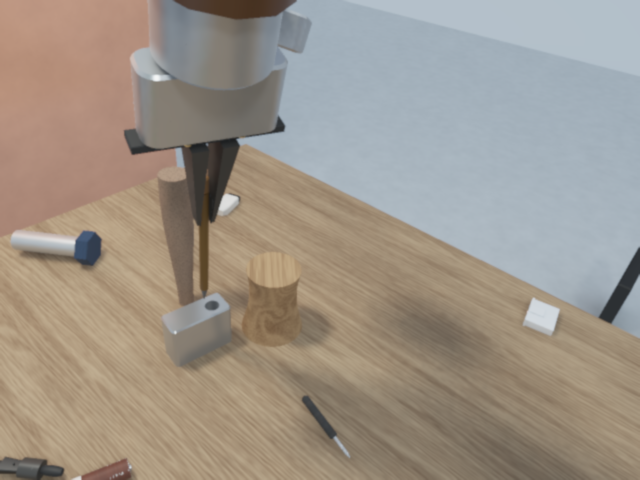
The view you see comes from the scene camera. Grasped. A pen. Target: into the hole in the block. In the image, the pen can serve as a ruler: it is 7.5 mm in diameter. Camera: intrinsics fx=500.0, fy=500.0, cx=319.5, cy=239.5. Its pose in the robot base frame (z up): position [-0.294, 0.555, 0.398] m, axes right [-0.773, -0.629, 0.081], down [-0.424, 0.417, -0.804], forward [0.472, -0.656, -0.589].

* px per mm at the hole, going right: 1.1
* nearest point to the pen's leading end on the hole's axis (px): (211, 291)
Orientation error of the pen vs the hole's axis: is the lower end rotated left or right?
left
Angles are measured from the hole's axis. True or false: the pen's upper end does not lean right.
false
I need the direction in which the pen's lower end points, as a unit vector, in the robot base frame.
[0.14, -0.06, -0.99]
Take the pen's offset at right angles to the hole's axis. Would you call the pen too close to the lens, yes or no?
Yes
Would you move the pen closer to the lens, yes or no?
No
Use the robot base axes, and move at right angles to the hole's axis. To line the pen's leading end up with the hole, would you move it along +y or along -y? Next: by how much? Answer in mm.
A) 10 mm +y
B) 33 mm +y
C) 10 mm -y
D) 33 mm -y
C
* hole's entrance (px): (212, 305)
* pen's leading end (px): (204, 298)
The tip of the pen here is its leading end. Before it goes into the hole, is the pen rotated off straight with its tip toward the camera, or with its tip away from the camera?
It's rotated with its tip away from the camera.
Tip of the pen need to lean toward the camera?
Yes
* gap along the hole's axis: 17 mm
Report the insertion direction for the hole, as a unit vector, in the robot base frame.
[0.00, 0.00, -1.00]
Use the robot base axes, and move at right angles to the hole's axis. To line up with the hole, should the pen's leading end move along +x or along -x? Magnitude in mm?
2 mm +x
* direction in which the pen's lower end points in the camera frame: [-0.15, 0.71, 0.69]
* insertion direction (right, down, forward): [-0.08, 0.80, 0.59]
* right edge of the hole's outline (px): (219, 304)
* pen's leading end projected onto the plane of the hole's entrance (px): (205, 312)
